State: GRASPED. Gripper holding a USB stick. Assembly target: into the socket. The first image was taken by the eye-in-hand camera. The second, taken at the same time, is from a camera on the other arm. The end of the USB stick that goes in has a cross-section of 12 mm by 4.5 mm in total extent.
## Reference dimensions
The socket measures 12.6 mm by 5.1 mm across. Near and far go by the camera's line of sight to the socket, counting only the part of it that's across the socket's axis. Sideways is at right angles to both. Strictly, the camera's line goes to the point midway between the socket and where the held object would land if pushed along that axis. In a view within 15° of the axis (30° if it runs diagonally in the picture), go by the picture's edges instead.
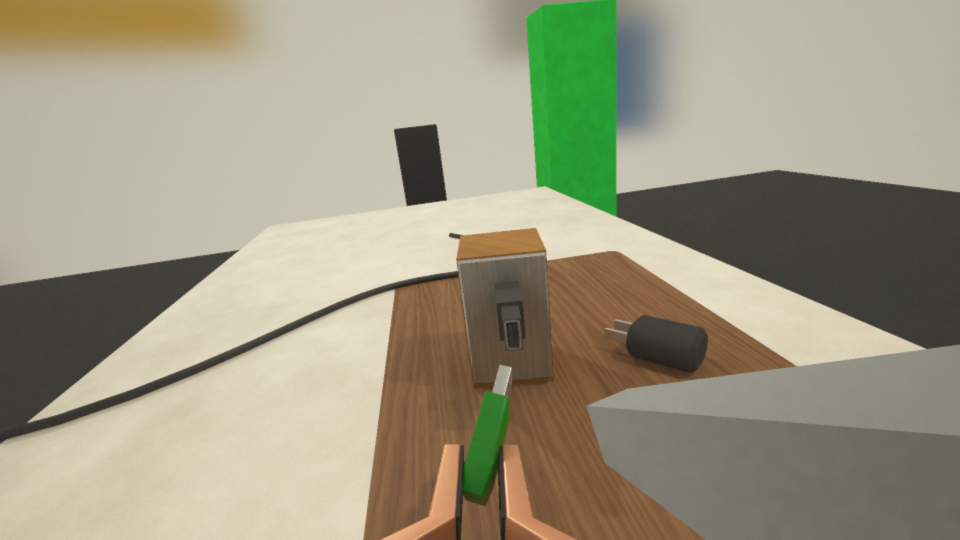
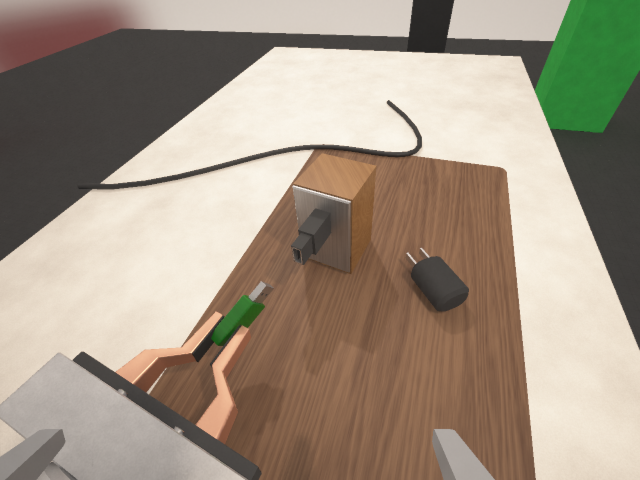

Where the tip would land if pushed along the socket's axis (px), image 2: (291, 253)
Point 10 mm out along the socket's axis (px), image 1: (514, 347)
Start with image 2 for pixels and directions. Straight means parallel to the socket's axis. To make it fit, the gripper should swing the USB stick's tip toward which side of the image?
Left
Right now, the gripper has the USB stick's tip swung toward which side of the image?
Right
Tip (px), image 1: (506, 373)
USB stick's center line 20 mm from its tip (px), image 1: (492, 426)
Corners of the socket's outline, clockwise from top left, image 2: (292, 247), (299, 250), (301, 263), (294, 261)
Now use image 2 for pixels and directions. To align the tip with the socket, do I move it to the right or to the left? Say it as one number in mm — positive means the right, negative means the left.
3.7
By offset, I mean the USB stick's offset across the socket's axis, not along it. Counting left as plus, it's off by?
3.7 mm
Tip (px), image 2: (267, 284)
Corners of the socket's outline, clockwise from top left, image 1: (505, 322), (517, 321), (520, 347), (508, 348)
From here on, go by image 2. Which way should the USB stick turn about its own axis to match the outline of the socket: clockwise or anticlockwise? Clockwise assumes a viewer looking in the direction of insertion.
Anticlockwise
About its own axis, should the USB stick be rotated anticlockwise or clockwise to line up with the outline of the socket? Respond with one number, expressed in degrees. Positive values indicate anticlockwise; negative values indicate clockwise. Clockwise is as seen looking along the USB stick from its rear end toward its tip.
6
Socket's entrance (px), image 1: (513, 335)
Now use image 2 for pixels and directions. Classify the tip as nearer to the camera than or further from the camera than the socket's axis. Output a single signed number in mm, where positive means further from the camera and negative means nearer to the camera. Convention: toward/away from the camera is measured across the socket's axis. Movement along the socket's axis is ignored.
2.3
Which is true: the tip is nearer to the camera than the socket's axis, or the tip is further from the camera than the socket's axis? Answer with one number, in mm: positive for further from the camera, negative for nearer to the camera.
2.3
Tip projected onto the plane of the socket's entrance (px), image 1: (502, 336)
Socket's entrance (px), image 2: (297, 255)
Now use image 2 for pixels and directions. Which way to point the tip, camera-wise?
Away from the camera.
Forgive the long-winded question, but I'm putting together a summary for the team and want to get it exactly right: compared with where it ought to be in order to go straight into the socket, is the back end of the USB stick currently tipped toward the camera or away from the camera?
Away
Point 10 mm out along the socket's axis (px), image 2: (289, 266)
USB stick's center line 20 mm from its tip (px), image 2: (246, 311)
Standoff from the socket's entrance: 27.3 mm
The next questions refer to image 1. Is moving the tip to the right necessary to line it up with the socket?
Yes
